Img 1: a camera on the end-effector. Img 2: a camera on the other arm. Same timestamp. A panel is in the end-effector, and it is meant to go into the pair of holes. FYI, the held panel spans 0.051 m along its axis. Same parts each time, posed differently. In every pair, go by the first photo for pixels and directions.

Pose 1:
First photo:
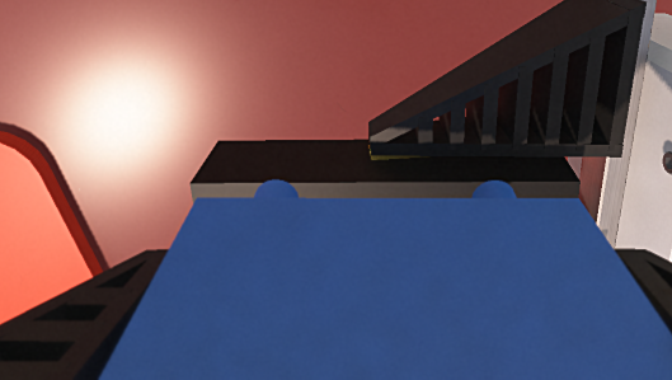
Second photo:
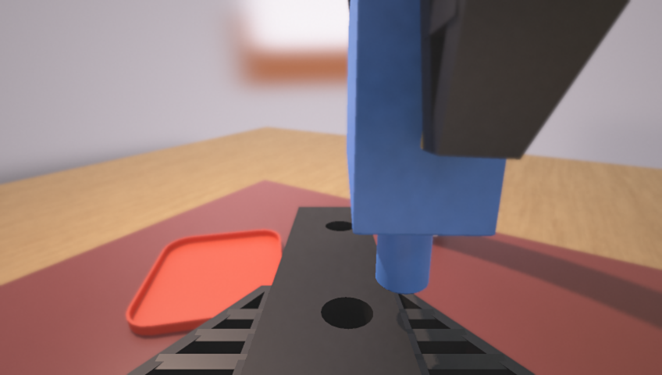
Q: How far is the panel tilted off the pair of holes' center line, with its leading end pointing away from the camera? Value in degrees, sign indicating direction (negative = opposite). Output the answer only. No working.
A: 0

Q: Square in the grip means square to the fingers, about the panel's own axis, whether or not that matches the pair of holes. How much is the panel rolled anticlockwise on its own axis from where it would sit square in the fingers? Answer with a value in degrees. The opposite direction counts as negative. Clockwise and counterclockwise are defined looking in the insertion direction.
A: -2

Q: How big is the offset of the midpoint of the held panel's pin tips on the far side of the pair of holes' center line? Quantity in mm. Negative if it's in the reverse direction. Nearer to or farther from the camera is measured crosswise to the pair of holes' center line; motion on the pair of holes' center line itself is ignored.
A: -10.0
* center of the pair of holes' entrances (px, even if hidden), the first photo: [386, 218]
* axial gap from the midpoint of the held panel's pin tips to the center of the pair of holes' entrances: 6.8 mm

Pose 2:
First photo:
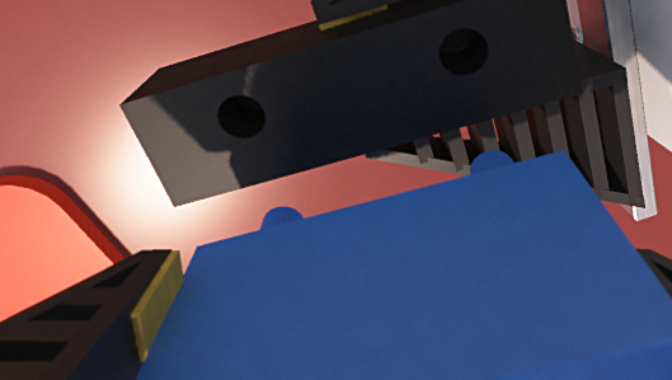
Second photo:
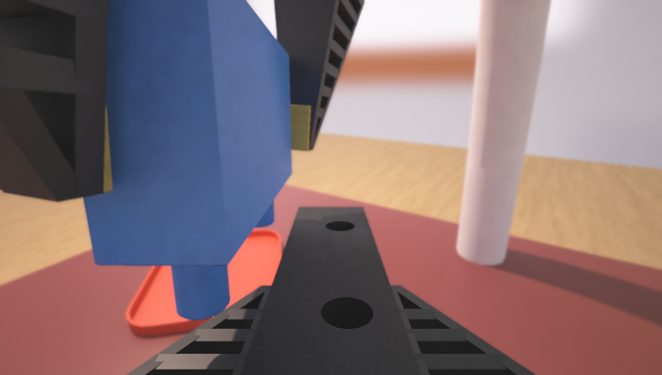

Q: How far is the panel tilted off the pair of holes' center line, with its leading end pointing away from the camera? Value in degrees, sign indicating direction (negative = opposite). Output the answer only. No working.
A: 0

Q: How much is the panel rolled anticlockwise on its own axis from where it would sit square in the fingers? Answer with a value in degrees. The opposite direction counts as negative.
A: 15

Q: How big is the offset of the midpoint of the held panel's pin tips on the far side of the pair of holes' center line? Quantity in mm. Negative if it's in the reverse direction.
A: 24.1
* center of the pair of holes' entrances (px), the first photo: [350, 85]
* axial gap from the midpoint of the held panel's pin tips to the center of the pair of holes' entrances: 0.7 mm

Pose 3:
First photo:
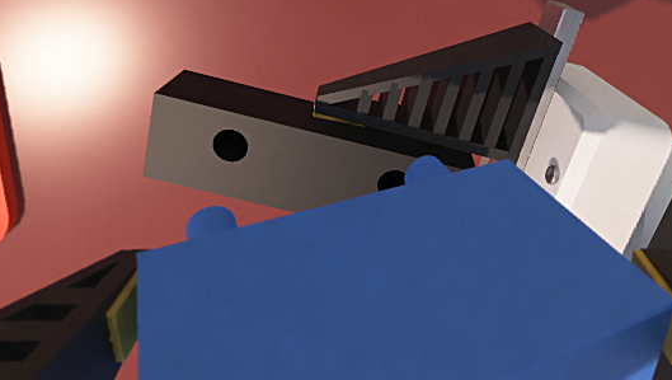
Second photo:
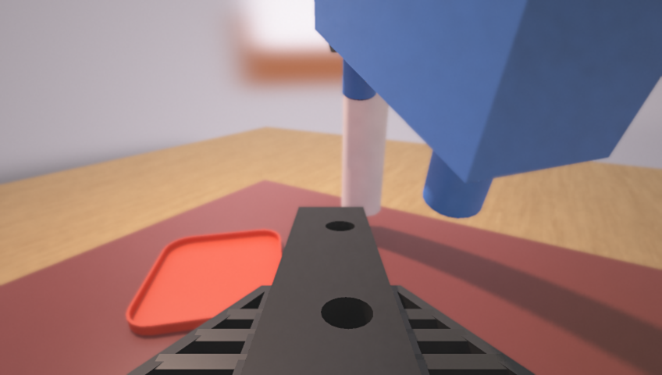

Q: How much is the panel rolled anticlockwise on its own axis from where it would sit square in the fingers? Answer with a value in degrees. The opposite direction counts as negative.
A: -2

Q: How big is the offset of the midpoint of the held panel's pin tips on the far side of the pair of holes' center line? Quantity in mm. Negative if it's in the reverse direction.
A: -10.3
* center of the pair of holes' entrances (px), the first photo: [313, 166]
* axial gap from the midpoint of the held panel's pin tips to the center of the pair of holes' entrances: 29.6 mm

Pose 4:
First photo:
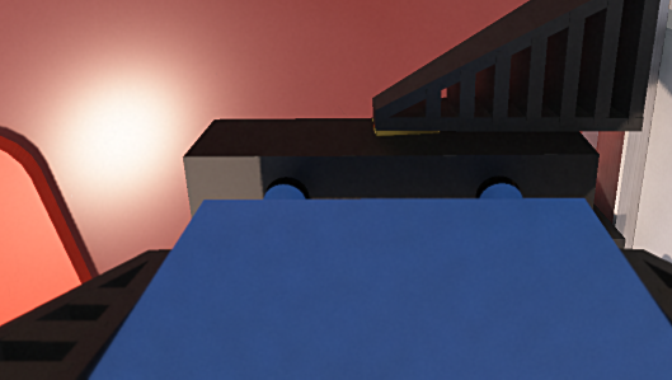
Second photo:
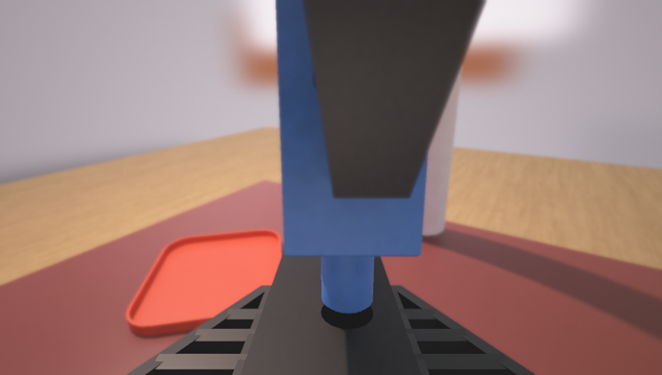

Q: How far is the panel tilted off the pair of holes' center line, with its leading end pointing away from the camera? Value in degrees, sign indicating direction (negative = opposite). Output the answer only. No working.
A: 0

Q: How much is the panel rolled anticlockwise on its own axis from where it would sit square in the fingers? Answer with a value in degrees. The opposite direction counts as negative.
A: 0

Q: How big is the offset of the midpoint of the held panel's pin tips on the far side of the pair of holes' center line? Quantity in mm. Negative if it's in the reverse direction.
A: 0.0
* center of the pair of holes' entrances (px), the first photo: [392, 196]
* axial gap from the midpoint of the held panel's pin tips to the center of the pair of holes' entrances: 2.3 mm

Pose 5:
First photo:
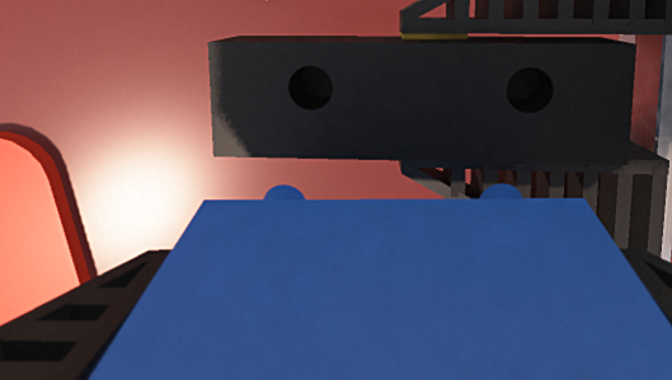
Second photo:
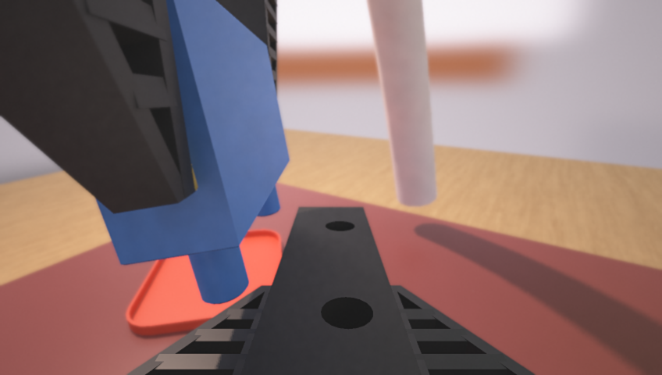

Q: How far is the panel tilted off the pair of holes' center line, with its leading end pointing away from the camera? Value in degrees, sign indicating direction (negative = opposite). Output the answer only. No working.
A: -9

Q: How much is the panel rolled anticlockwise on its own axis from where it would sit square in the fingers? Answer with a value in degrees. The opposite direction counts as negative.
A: 0

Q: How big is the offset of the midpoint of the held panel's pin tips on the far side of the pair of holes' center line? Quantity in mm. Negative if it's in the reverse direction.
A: 23.3
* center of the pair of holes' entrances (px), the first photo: [418, 89]
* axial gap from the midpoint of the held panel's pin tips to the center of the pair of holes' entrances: 1.8 mm

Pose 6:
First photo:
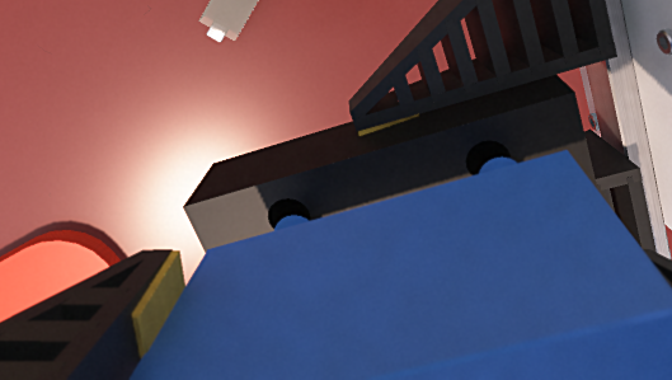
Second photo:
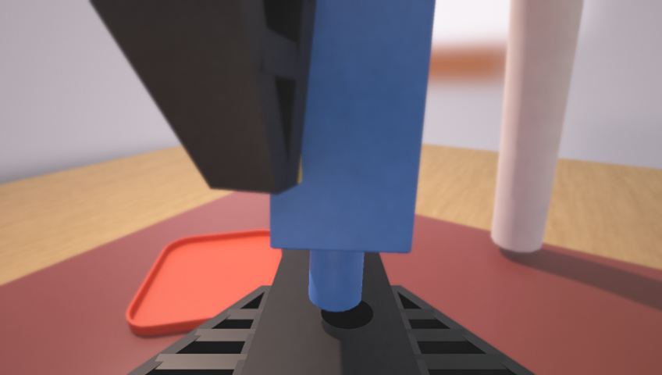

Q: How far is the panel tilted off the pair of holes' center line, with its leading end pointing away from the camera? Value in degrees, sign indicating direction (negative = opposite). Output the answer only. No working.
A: 2

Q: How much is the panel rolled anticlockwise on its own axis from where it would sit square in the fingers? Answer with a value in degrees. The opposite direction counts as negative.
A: 18

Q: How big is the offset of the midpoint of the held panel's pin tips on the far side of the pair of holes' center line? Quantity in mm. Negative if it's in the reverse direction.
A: 1.7
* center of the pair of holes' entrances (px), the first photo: [386, 189]
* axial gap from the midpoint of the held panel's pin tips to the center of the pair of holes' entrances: 3.2 mm
